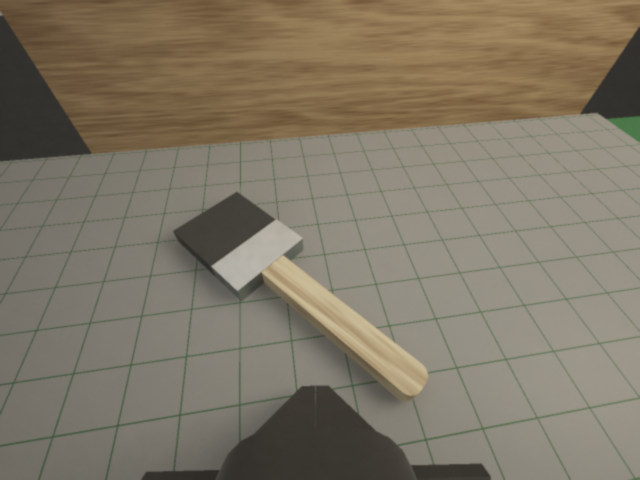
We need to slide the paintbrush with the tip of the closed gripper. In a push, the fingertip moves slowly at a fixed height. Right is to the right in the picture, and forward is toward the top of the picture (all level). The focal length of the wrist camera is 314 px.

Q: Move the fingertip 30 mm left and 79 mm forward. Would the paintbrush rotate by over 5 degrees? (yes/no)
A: yes
